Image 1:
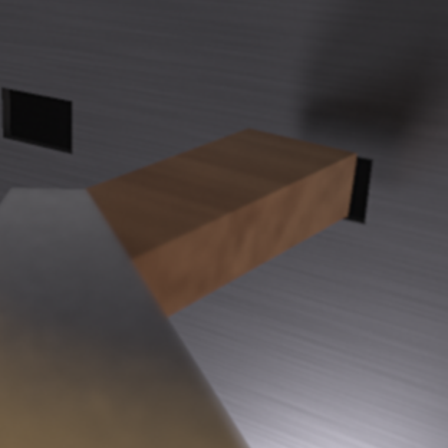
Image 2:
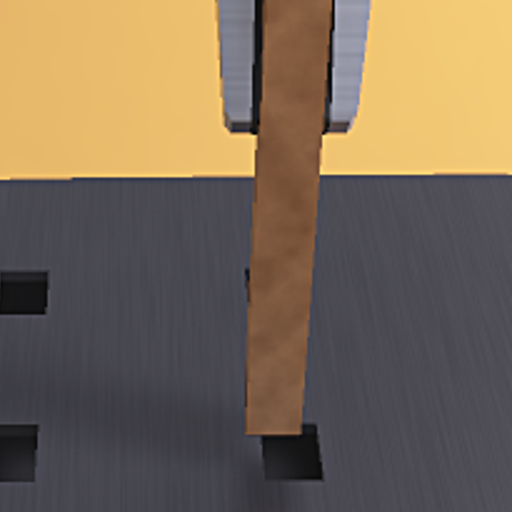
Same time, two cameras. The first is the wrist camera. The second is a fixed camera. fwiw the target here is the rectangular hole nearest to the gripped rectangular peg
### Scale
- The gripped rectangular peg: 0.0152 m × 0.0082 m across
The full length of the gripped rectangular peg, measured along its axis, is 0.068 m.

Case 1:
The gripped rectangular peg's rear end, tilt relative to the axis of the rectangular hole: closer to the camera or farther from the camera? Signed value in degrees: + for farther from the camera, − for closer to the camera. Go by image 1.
0
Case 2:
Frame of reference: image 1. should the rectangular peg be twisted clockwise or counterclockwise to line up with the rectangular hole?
counterclockwise
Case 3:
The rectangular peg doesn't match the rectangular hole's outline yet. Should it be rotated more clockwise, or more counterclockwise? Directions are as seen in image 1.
It should be rotated more counterclockwise.
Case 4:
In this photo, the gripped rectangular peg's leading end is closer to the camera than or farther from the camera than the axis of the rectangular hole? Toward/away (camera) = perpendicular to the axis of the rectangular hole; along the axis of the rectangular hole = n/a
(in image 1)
closer
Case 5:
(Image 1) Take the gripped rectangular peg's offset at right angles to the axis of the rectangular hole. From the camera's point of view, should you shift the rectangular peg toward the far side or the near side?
The far side
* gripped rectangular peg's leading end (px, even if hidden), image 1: x=299, y=169
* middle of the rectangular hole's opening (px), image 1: x=313, y=180
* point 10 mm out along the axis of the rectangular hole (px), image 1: x=276, y=198
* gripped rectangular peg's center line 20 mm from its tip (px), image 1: x=214, y=208
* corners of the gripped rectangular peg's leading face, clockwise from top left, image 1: x=255, y=133, x=353, y=156, x=345, y=208, x=250, y=182
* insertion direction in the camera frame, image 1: [0.67, -0.29, 0.69]
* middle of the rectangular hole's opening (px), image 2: x=291, y=451
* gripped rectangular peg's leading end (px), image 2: x=271, y=411
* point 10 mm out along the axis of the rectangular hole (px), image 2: x=295, y=395
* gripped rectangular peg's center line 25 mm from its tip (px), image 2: x=280, y=261
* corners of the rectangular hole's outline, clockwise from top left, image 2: x=259, y=423, x=316, y=423, x=324, y=480, x=265, y=480
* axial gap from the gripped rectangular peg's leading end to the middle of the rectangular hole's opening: 6.5 mm
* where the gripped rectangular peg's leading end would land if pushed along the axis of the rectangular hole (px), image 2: x=269, y=447
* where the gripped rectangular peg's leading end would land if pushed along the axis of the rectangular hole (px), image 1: x=323, y=158
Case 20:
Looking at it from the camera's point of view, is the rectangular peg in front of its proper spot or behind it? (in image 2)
behind
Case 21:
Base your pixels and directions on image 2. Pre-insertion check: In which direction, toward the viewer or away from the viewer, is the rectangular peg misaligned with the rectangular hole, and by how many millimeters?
Away from the viewer, 0.8 mm
